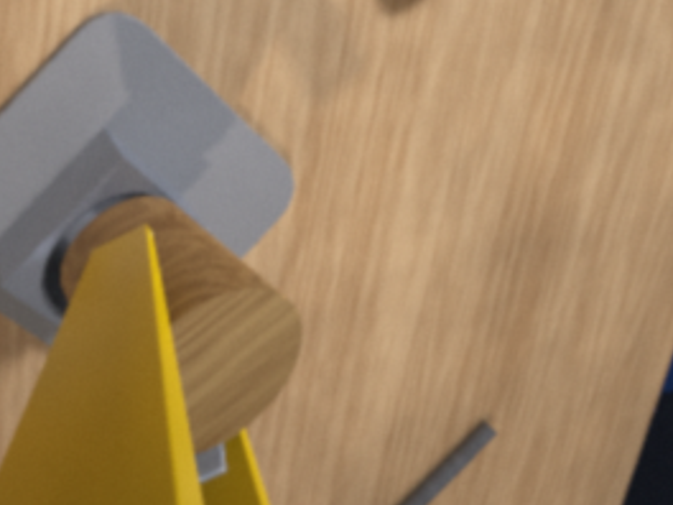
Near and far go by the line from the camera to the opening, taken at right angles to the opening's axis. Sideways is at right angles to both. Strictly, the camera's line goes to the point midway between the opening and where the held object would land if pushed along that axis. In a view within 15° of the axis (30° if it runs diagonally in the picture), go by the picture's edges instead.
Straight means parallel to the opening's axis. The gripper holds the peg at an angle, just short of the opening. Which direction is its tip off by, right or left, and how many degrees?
Left, 4.5 degrees
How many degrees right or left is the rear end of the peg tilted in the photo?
4.5° right.
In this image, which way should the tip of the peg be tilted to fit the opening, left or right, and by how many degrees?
Right, 4.5 degrees
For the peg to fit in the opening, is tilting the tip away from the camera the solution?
No
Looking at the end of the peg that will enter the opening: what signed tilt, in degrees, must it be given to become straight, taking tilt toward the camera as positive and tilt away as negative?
8.8°
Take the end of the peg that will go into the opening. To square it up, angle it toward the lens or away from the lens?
Toward the lens
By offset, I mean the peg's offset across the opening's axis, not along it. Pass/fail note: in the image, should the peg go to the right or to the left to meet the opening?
To the left
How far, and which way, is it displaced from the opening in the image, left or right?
4.0 mm right
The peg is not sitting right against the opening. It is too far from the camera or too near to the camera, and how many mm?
Too near to the camera, by 2.0 mm.
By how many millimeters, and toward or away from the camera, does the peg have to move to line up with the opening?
2.0 mm away from the camera.
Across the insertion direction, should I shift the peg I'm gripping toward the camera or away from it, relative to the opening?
I should shift it away from the camera.
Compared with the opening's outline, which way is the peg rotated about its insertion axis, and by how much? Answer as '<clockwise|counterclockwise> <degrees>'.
clockwise 16.8
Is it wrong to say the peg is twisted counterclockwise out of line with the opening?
Yes
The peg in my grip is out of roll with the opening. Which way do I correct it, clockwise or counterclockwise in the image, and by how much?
Counterclockwise, by 16.8°.
